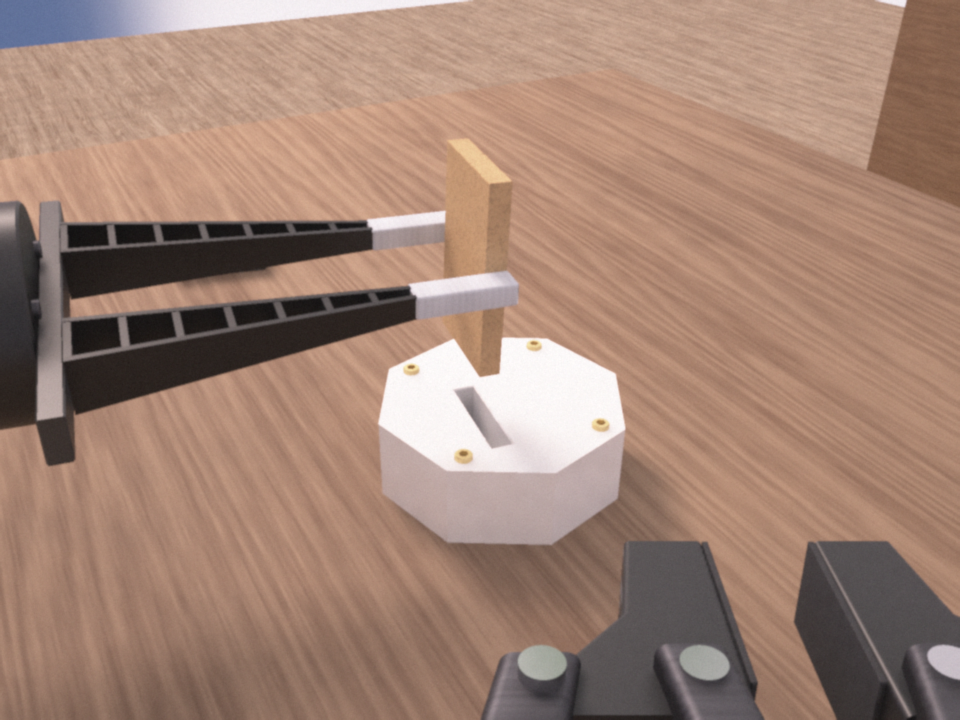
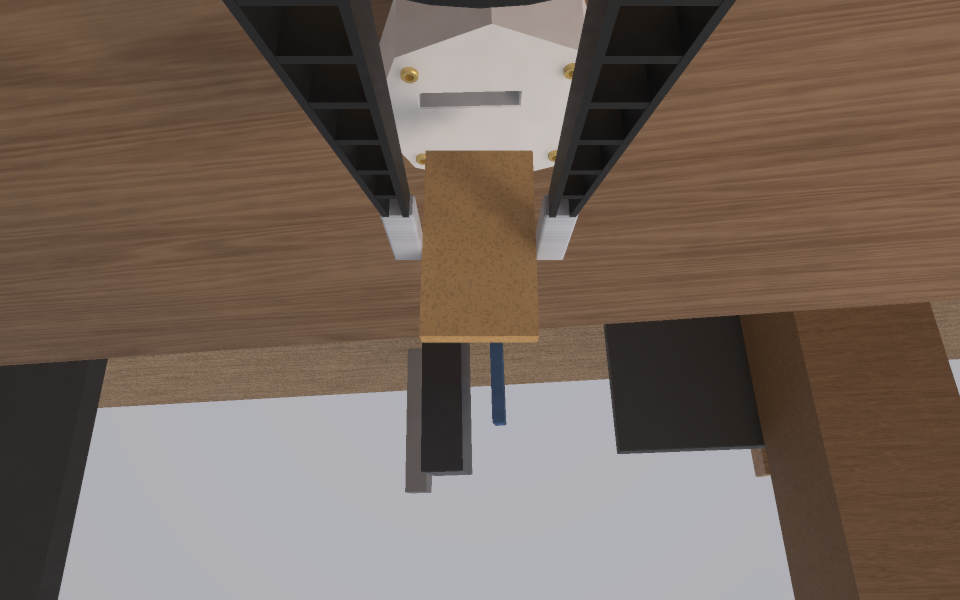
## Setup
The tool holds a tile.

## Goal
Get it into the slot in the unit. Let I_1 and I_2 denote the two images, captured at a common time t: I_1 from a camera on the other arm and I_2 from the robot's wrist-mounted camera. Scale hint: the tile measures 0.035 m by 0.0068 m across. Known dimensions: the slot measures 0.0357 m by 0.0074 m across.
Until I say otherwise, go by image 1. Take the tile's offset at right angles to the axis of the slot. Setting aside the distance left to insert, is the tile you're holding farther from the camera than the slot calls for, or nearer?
Farther
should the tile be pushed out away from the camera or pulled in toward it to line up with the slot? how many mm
pulled in toward the camera, 1.3 mm
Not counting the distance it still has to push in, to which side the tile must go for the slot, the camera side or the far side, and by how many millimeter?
To the camera side, 1.3 mm.
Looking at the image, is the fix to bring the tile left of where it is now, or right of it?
The fix is to bring it right.
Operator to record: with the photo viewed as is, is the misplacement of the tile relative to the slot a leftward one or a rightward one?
Leftward
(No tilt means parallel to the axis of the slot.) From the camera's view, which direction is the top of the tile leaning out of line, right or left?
Right
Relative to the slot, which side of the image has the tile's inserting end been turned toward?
Left
